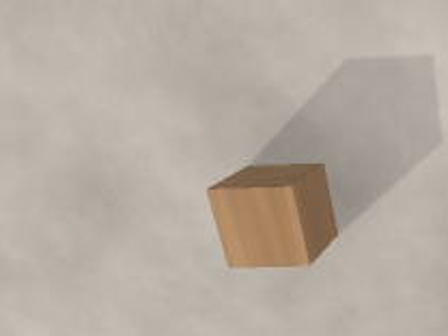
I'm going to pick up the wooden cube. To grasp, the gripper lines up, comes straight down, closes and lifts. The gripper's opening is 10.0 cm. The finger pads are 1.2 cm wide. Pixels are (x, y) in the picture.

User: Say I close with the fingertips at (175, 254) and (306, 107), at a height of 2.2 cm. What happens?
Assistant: It slips out as the fingers close.
